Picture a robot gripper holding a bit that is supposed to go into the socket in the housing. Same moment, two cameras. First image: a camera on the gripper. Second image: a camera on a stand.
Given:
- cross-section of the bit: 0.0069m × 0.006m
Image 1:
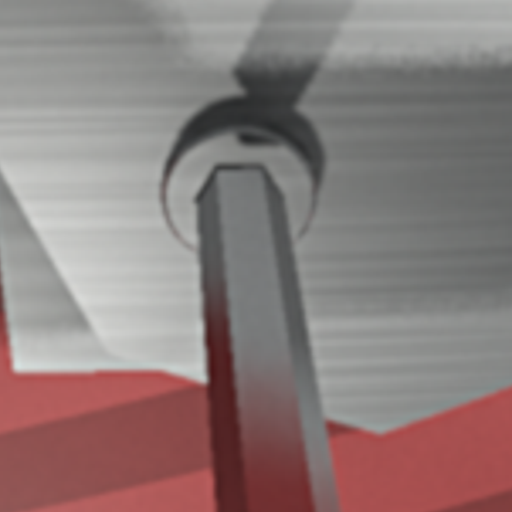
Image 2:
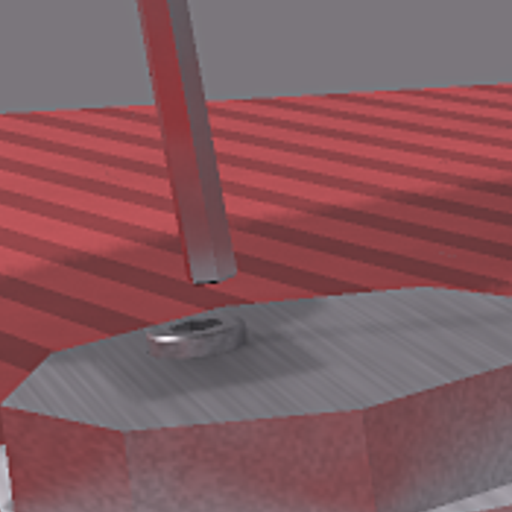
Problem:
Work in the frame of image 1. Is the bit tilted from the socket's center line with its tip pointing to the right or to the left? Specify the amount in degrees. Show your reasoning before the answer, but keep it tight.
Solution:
Tip at (240, 199)
30 mm back along its center line: (273, 476)
If it were straight, that would be at (253, 457)
The difference has a component of 19.2 px to the right
At about 17.76 px/mm, that's 19.2 / 17.76 = 1.1 mm
Its tail end leans asin(1.1 / 30) = 2° that way, so its tip points to the left
Answer: 2 degrees left
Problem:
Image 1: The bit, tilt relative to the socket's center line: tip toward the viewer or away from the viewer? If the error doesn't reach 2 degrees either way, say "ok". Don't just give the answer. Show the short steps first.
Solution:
If it were straight, the bit would be seen about 29° from end-on
It's seen about 32° from end-on
Its tail end leans 32 - 29 = 3° away from the viewer, so its tip points toward the viewer
Answer: Toward
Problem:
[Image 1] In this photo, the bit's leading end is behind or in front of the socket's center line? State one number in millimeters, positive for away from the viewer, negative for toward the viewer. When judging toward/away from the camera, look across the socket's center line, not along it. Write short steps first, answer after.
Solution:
Image 1: tip at (240, 199), socket at (239, 199)
Image 2: tip at (212, 278), socket at (195, 325)
Let g be the gap along the axis, d the offset away from image 1's camera, and s the offset to the right in image 1
s ≈ 0.0 mm
In image 1 it looks 0.0 mm out along the axis: 0.48 g + 0.88 d = 0.0
In image 2 it looks 5.5 mm out along the axis: 0.98 g - 0.04 d - 0.18 s = 5.5
Solving: g = 5.5 mm, d = -3.0 mm
Answer: -3.0
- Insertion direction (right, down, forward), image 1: [-0.07, -0.43, 0.90]
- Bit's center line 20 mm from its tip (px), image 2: (184, 125)
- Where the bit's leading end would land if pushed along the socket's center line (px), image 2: (218, 321)
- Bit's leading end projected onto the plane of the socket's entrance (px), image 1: (238, 167)
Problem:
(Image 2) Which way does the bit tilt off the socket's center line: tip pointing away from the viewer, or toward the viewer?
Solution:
Away
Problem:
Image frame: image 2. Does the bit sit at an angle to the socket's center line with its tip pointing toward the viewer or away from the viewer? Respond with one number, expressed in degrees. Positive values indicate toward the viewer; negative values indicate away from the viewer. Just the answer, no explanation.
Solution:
-3
